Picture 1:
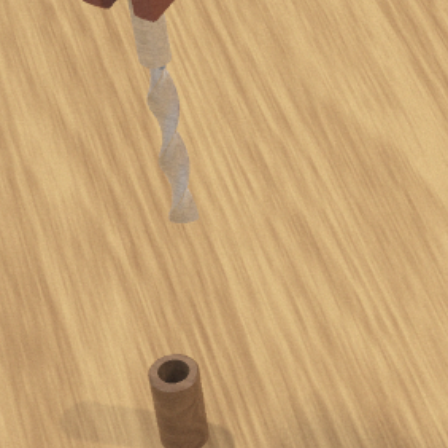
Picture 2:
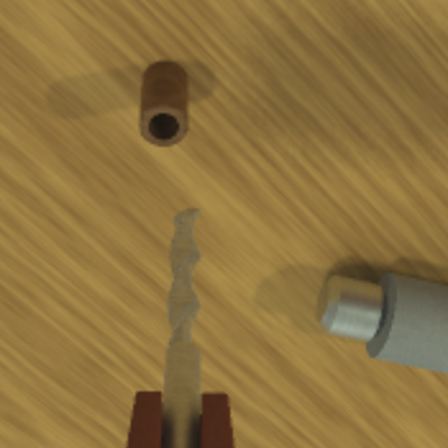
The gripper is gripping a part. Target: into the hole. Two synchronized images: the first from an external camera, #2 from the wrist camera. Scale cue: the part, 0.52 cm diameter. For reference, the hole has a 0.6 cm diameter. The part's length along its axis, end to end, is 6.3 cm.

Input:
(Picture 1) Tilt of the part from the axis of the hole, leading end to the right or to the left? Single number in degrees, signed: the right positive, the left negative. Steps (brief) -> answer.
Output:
Leading end at (184, 218)
30 mm back along its center line: (159, 83)
If it were straight, that would be at (163, 82)
The difference has a component of 3.8 px to the left
At about 6.34 px/mm, that's 3.8 / 6.34 = 0.6 mm
Its rear end leans asin(0.6 / 30) = 1° that way, so its leading end points to the right
So: +1
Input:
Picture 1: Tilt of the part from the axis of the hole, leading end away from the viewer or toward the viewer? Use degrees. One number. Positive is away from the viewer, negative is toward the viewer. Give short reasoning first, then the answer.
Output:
Leading end at (184, 218)
30 mm back along its center line: (159, 83)
If it were straight, that would be at (163, 82)
The difference has a component of 0.4 px toward the viewer
At about 3.98 px/mm, that's 0.4 / 3.98 = 0.1 mm
Its rear end leans asin(0.1 / 30) = 0° that way
So: 0
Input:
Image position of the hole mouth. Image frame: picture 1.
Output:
(173, 371)
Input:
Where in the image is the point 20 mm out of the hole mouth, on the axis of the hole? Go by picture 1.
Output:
(160, 297)
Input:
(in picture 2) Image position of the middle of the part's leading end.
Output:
(186, 215)
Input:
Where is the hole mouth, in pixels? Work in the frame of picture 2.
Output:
(163, 126)
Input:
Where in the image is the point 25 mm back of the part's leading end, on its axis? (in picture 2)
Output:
(184, 310)
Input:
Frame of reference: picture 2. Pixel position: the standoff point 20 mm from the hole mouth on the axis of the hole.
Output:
(161, 182)
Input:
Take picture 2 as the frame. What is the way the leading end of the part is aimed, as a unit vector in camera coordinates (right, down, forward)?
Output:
[0.01, -0.69, 0.72]
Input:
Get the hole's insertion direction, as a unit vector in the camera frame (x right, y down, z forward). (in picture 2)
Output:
[-0.01, -0.68, 0.73]
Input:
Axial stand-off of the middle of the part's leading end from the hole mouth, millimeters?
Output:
37.3 mm
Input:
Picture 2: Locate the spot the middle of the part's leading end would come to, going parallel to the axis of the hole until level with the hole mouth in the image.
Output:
(186, 106)
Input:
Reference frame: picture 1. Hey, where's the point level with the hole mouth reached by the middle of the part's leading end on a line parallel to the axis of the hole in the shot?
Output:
(205, 361)
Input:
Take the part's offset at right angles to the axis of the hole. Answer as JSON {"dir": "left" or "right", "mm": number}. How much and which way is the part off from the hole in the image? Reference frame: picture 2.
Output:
{"dir": "right", "mm": 4.4}
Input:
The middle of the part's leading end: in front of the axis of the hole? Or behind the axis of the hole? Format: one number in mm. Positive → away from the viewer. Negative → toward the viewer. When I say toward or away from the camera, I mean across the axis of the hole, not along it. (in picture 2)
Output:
-4.5
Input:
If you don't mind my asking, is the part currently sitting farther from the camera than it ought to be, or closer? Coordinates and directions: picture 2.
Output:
closer
